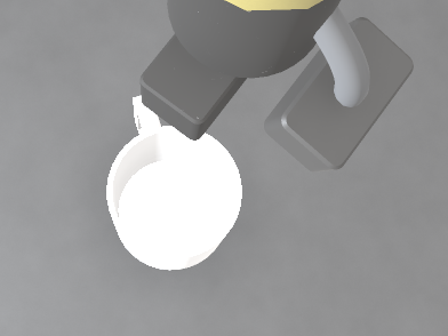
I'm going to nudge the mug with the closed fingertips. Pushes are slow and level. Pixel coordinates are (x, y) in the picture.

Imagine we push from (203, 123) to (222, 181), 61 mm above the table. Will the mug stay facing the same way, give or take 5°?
No

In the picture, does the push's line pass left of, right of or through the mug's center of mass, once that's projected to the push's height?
Right of it

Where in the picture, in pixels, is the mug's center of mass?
(169, 196)

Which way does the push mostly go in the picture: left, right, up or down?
down
